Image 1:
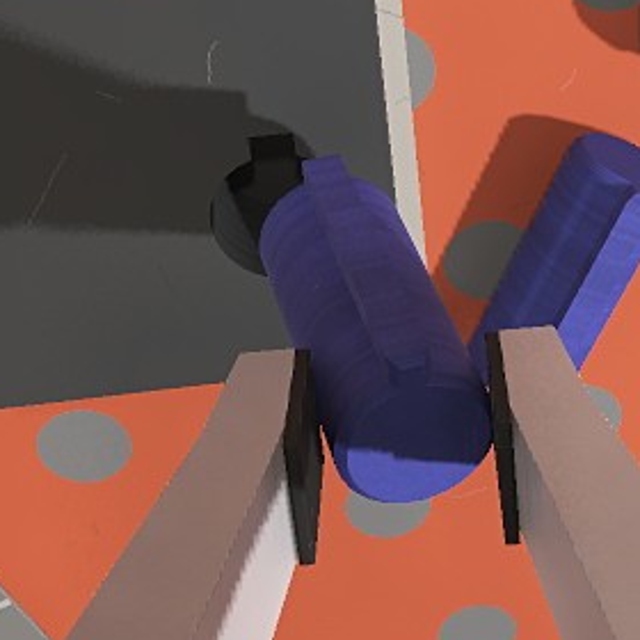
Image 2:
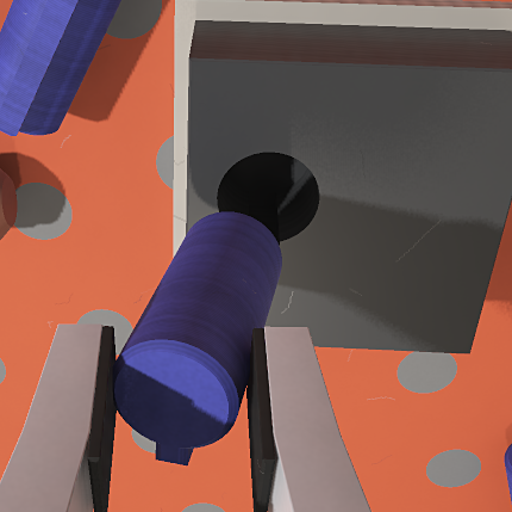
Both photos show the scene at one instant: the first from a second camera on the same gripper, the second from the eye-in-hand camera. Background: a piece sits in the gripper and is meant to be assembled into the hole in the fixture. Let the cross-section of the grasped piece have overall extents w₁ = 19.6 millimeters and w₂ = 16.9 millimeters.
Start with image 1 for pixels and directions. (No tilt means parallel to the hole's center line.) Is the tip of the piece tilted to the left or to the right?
The tip is tilted to the left.
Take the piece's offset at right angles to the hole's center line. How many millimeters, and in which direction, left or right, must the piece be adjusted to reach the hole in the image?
5 mm, left
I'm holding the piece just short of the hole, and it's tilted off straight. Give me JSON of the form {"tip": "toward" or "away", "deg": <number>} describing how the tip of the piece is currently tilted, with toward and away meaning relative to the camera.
{"tip": "toward", "deg": 2.7}
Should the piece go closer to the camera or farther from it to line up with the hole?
Farther
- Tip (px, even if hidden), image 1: (328, 233)
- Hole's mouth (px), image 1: (282, 217)
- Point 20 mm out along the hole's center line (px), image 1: (283, 303)
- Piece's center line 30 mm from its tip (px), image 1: (394, 385)
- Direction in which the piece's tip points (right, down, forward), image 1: [-0.35, -0.56, 0.75]
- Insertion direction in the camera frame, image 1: [-0.16, -0.54, 0.83]
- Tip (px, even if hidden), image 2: (232, 255)
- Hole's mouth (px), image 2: (268, 199)
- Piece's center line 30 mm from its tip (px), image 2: (189, 356)
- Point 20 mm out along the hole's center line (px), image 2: (271, 259)
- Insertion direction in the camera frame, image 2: [0.06, -0.55, 0.83]
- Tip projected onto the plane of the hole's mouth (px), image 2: (233, 219)
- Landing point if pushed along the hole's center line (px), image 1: (325, 183)
